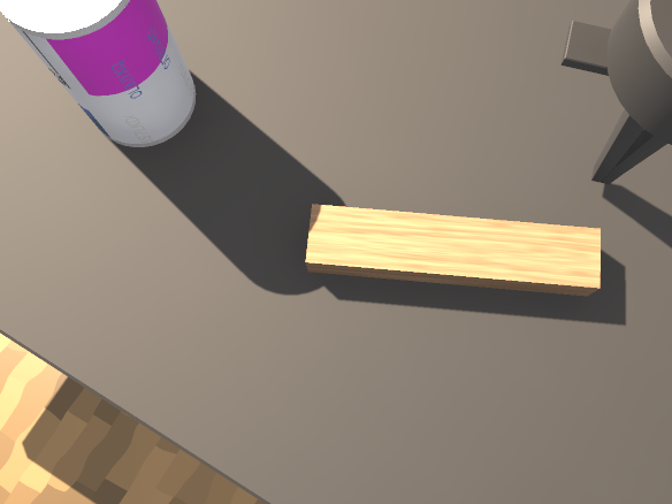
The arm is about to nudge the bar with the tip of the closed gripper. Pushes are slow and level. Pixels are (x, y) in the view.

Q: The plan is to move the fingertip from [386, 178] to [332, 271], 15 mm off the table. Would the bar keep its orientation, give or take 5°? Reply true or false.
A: false
